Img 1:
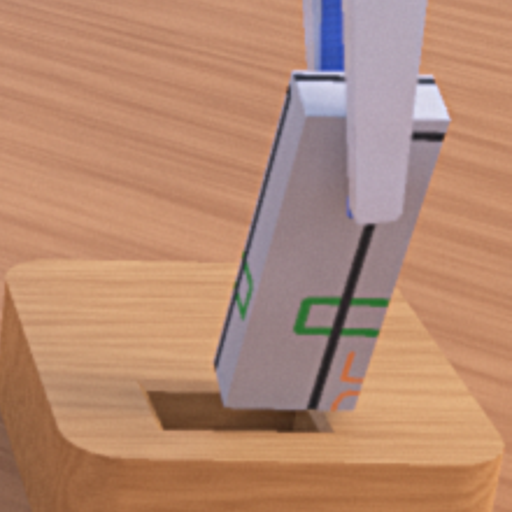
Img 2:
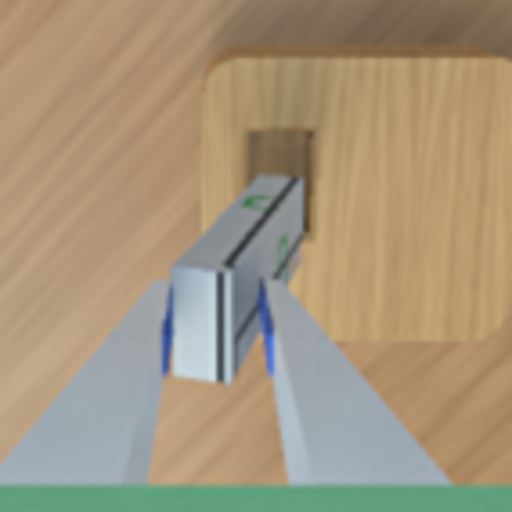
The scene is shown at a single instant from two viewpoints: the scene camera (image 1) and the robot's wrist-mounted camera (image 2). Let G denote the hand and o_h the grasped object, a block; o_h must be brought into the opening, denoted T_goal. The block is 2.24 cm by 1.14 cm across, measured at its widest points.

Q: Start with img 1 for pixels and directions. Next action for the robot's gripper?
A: Swing the block's tail end 6 degrees to the left and 17 degrees away from the viewer, pivoting on its tip. Move the block 8 mm to the left and 2 mm toward the viewer. Then push it straight in.
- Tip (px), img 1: (282, 387)
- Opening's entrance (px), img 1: (234, 405)
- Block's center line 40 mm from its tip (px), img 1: (335, 210)
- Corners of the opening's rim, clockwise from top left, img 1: (147, 383), (299, 386), (323, 428), (165, 426)
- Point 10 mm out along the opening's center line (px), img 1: (241, 354)
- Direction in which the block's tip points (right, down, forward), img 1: [-0.05, 0.73, 0.68]
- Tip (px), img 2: (280, 219)
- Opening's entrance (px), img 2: (280, 184)
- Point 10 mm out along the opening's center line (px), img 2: (283, 196)
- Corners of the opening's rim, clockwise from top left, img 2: (249, 132), (313, 132), (310, 235), (248, 235)
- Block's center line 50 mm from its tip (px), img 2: (222, 297)
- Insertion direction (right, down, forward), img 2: [0.00, -0.28, 0.96]
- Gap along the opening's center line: 4 mm
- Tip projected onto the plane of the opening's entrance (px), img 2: (279, 214)
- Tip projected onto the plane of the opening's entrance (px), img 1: (279, 406)
